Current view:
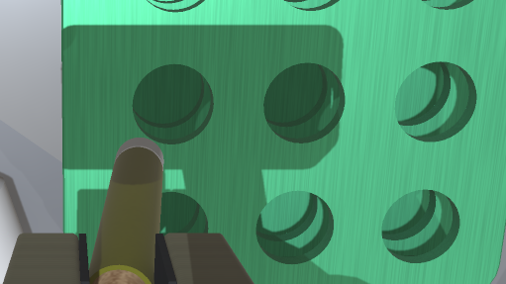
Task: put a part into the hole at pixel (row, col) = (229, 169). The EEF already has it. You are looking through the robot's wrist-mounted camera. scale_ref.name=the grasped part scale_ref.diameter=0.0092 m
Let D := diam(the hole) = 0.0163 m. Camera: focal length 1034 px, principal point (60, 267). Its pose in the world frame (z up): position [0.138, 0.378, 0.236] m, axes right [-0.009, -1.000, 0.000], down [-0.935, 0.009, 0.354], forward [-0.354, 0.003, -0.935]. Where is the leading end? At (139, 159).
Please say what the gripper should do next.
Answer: Swing the part's rear end 6° right and 2° farther from the camera, pivoting on its leading end. Shift the part 19.7 mm farther from the camera. Then slide it straight in.
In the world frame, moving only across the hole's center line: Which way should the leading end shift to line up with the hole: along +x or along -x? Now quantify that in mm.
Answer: -x, 18.3 mm
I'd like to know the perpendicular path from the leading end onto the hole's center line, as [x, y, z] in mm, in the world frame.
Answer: [-18.3, -7.4, 0.0]
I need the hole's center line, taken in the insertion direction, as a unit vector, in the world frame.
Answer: [0.00, 0.00, -1.00]
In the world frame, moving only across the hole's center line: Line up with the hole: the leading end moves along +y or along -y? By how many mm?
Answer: -y, 7.4 mm
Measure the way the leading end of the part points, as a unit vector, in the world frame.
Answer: [-0.01, -0.11, -0.99]
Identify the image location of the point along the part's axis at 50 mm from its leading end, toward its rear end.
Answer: (127, 243)
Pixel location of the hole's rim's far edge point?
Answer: (179, 263)
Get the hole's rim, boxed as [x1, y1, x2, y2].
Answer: [130, 192, 208, 265]
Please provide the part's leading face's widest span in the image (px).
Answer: 37 px
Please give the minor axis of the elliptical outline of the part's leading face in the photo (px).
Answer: 36 px
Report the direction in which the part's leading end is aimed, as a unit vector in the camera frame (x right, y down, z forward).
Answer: [0.11, -0.34, 0.93]
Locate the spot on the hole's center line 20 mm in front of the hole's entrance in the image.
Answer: (179, 262)
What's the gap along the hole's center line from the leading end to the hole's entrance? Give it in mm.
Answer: 12.7 mm
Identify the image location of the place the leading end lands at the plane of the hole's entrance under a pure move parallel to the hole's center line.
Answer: (135, 143)
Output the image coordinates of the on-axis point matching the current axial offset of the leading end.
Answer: (175, 249)
